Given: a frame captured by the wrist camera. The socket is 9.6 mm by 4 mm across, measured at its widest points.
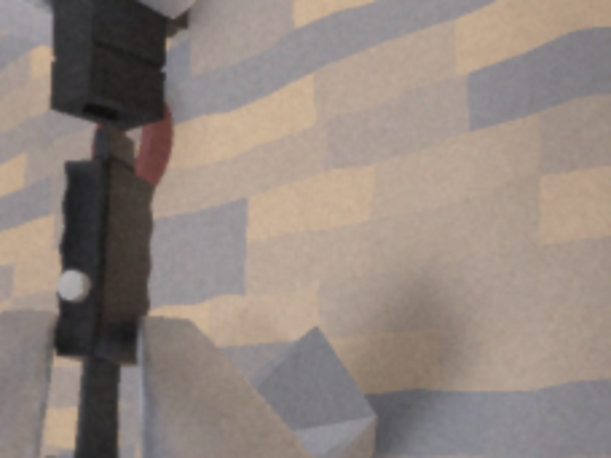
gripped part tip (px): (113, 134)
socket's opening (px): (107, 113)
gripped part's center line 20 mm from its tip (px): (105, 282)
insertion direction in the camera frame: [0.02, -0.98, 0.18]
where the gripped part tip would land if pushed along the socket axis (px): (113, 109)
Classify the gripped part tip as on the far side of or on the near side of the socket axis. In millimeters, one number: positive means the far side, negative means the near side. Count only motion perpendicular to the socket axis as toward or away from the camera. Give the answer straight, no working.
-1.7
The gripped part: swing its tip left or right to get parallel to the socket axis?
left
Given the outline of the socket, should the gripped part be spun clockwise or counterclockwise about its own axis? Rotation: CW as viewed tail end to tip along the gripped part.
counterclockwise
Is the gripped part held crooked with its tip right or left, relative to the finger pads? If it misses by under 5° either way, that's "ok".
ok
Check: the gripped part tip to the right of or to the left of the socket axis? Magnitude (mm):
0.8 mm right
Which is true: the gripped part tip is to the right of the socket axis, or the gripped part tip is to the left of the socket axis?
right
